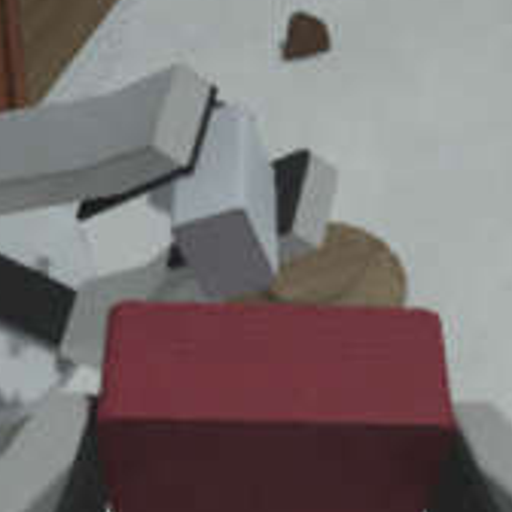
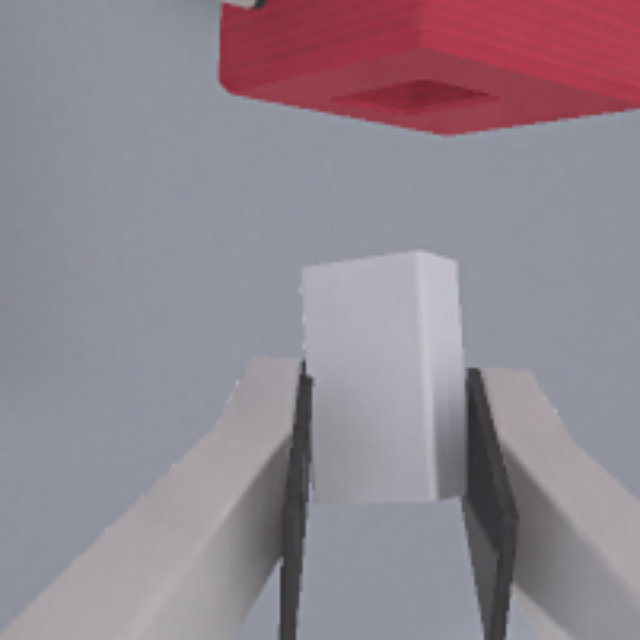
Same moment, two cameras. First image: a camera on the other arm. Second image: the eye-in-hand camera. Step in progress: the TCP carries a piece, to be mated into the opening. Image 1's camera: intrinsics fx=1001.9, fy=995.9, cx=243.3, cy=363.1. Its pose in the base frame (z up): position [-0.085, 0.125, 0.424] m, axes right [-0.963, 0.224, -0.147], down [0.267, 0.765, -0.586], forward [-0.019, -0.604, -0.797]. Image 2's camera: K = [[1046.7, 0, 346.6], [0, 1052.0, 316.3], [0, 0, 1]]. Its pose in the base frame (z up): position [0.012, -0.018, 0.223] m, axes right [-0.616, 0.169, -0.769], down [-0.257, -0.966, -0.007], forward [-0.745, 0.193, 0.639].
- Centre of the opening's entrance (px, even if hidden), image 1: [251, 373]
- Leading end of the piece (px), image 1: [225, 256]
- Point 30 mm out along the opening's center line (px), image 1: [252, 223]
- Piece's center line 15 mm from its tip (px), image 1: [226, 199]
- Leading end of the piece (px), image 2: [378, 265]
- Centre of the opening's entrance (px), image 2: [414, 99]
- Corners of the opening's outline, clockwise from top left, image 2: [329, 100], [425, 80], [502, 98], [404, 115]
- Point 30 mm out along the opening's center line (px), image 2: [405, 328]
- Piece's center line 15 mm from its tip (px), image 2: [386, 381]
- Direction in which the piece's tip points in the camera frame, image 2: [-0.06, -0.99, 0.11]
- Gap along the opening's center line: 22.0 mm
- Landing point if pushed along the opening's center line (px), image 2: [385, 94]
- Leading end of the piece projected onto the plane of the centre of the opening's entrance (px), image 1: [222, 369]

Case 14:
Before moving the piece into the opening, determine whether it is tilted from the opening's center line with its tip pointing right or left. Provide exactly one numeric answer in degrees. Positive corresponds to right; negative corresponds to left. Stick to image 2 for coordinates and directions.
-6

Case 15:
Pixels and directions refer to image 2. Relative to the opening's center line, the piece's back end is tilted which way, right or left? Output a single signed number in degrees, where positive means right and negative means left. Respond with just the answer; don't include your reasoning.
+6

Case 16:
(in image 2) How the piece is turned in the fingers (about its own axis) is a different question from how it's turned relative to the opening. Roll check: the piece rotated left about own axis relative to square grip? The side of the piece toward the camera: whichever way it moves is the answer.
Yes

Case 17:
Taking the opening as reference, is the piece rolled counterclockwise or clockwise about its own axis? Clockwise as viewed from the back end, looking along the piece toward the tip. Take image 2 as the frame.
Clockwise

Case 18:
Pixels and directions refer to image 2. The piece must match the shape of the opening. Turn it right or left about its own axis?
Left

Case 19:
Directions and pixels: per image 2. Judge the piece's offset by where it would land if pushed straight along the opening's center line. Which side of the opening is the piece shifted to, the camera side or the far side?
The camera side, 2.4 mm.

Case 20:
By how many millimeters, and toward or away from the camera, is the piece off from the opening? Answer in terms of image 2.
2.4 mm toward the camera.

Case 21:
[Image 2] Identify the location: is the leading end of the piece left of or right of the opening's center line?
Left

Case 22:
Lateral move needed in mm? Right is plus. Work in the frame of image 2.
3.8 mm

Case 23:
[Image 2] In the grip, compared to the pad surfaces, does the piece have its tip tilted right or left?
Left

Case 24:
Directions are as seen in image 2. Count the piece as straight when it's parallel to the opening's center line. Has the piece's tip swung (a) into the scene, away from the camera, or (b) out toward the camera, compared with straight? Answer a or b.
a

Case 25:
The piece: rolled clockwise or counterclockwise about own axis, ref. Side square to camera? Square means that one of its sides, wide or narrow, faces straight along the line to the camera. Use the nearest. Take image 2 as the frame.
Counterclockwise

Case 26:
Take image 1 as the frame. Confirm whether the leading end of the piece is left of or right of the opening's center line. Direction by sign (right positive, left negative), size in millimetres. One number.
-4.4

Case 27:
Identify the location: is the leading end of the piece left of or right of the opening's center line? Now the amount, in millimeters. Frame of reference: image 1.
4.4 mm left
